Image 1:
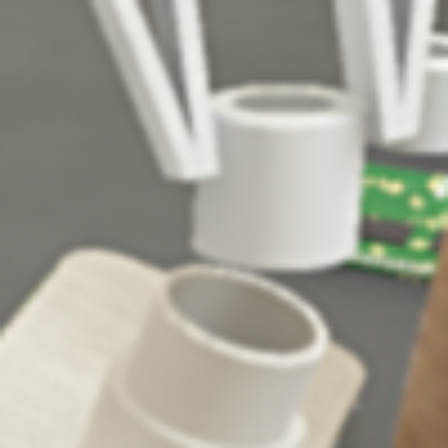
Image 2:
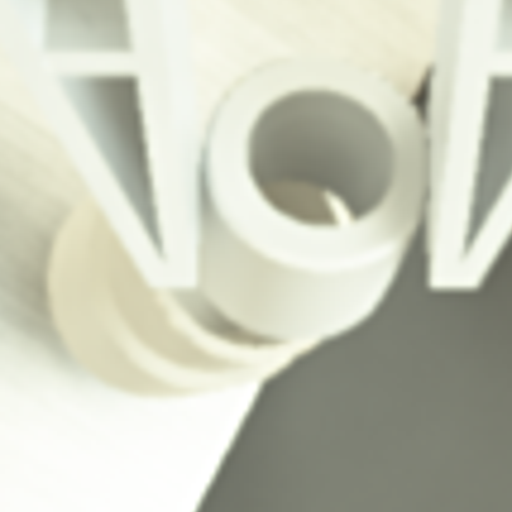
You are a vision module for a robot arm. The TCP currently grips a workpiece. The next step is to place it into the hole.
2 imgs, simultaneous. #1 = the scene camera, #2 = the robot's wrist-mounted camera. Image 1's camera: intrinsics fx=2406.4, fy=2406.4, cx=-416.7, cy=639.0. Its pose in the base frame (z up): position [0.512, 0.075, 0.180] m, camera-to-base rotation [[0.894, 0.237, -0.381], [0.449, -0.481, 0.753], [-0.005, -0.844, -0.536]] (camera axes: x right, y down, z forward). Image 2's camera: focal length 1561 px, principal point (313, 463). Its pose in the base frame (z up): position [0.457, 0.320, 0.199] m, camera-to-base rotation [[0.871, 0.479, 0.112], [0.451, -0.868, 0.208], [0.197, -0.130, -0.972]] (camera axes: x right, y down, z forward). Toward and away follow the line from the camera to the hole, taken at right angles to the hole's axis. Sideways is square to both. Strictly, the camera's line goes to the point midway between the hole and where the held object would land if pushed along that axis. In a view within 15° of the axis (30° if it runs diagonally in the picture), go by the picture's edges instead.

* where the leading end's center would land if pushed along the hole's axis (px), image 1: (244, 315)
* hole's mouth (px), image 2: (253, 248)
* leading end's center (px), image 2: (291, 242)
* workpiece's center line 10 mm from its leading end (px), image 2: (306, 198)
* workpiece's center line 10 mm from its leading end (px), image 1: (279, 169)
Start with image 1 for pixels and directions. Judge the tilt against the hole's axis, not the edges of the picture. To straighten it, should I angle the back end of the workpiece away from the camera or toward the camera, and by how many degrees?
Toward the camera, 7 degrees
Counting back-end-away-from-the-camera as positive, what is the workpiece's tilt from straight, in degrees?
7 degrees
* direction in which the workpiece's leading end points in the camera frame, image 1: [0.05, 0.90, 0.43]
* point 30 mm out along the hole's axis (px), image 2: (380, 196)
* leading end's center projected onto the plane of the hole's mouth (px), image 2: (253, 257)
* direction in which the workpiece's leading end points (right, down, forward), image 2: [-0.15, 0.25, 0.96]
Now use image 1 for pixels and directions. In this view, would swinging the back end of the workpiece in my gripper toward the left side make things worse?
Yes
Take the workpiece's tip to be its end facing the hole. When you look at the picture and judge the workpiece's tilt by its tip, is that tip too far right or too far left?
The tip is too far right.
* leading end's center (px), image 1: (273, 246)
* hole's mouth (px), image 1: (242, 312)
